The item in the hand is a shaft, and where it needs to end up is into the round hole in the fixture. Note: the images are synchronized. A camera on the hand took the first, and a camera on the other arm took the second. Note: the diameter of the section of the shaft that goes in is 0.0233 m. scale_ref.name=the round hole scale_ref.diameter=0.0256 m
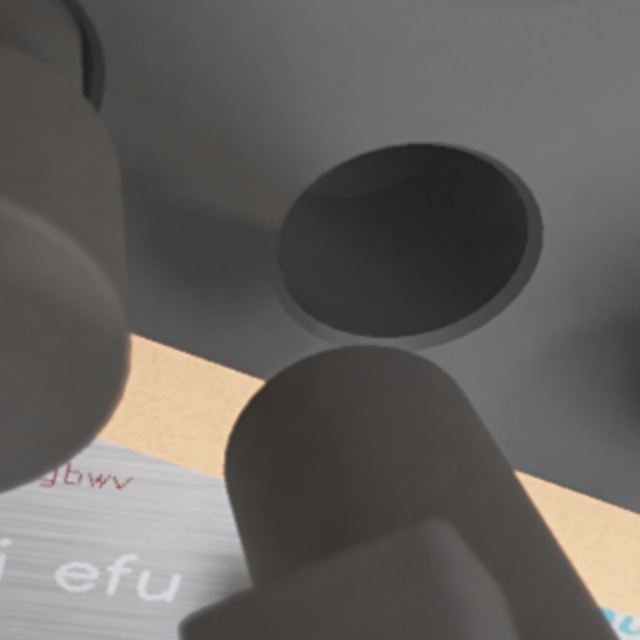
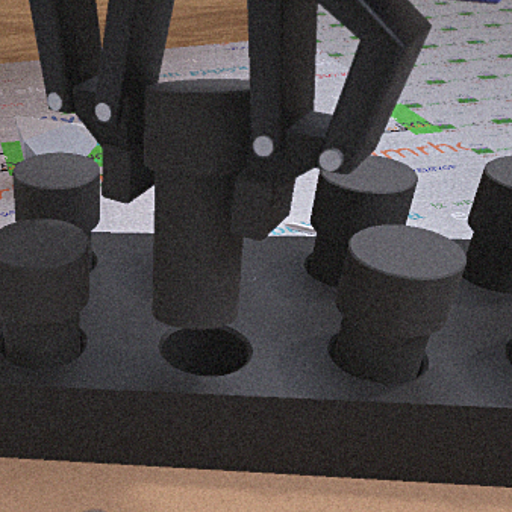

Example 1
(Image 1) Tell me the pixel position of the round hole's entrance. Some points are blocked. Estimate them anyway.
(404, 253)

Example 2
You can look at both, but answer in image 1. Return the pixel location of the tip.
(351, 457)

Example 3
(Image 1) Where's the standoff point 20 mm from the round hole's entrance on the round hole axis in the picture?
(465, 410)

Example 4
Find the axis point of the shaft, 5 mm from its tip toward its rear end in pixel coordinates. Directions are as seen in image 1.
(369, 497)

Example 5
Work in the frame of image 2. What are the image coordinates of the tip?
(194, 312)

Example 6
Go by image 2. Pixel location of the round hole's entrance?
(205, 347)

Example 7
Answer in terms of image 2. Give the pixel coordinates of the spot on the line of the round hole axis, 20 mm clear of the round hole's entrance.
(211, 291)

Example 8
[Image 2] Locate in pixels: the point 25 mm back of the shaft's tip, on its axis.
(198, 224)

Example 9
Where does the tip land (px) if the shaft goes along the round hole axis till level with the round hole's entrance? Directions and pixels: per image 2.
(189, 367)

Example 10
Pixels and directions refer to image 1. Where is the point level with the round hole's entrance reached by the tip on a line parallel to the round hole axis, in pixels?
(311, 304)

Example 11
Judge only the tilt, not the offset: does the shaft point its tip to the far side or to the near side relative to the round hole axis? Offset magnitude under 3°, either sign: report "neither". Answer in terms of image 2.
Near side

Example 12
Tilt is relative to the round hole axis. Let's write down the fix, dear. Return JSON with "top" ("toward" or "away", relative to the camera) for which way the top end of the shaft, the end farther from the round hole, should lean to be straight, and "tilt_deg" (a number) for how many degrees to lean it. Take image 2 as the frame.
{"top": "toward", "tilt_deg": 12}

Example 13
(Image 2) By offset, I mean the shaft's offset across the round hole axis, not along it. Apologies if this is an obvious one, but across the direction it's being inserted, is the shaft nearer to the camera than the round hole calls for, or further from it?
nearer

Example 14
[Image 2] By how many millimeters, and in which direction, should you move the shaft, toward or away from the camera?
10.5 mm away from the camera

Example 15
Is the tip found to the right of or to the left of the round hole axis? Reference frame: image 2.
Left

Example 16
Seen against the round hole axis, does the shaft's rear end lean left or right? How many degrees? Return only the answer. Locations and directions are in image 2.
3° left

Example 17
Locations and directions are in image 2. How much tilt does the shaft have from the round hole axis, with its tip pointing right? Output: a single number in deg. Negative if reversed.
+3
